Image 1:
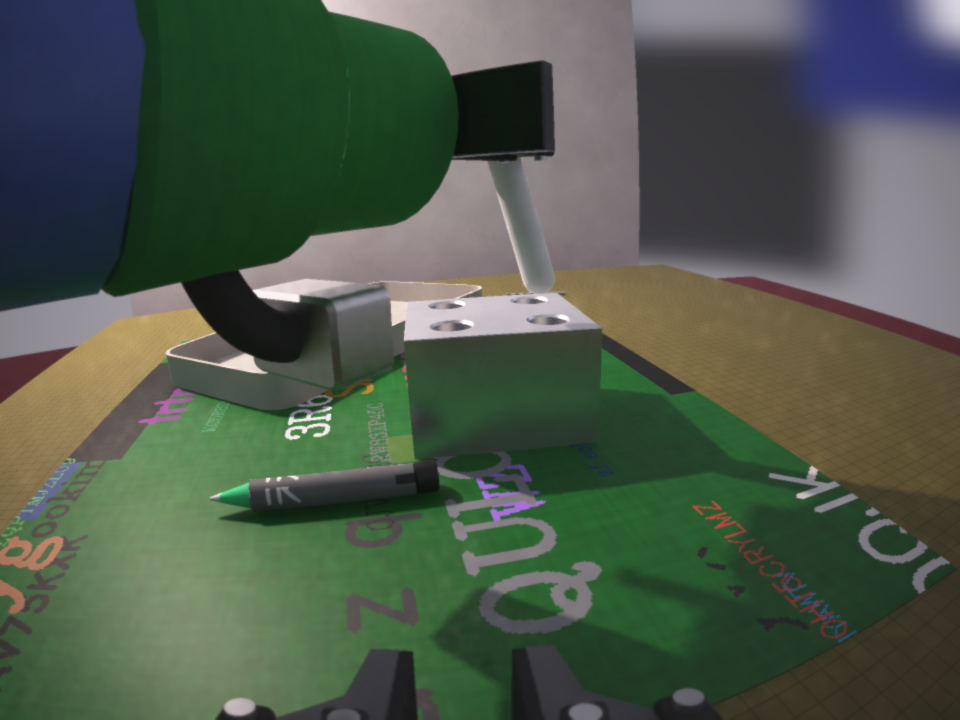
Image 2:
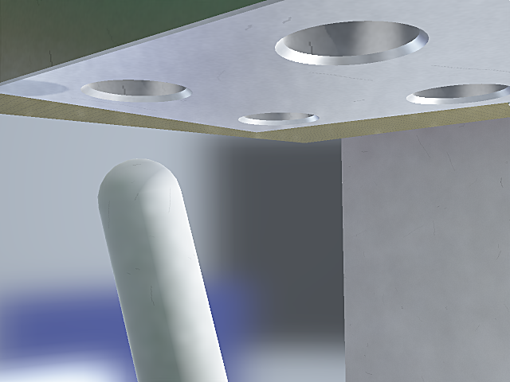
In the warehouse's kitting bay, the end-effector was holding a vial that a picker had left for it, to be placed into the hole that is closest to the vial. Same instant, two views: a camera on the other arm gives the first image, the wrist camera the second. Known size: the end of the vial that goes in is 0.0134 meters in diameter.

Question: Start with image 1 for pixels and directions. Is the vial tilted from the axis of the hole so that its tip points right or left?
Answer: Right

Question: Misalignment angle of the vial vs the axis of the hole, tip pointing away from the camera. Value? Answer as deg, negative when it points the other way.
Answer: -1

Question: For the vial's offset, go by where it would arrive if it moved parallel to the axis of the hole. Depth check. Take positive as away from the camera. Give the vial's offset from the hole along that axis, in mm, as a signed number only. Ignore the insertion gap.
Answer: -4.5
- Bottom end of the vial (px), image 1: [542, 293]
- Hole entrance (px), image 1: [548, 319]
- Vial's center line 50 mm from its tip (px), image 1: [509, 176]
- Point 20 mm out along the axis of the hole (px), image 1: [547, 273]
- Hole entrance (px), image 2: [137, 92]
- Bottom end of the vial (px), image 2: [131, 161]
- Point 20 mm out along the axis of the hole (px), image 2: [138, 207]
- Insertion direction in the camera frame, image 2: [-0.01, -1.00, 0.02]
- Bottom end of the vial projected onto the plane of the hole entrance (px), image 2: [130, 85]
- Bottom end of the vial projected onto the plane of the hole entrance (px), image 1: [543, 322]

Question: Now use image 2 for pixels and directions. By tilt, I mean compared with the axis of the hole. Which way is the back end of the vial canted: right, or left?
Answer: It's canted right.

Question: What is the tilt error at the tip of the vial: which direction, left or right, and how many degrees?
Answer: Left, 12°

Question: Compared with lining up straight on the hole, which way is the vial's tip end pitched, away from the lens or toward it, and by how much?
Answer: Away from the lens, 8°
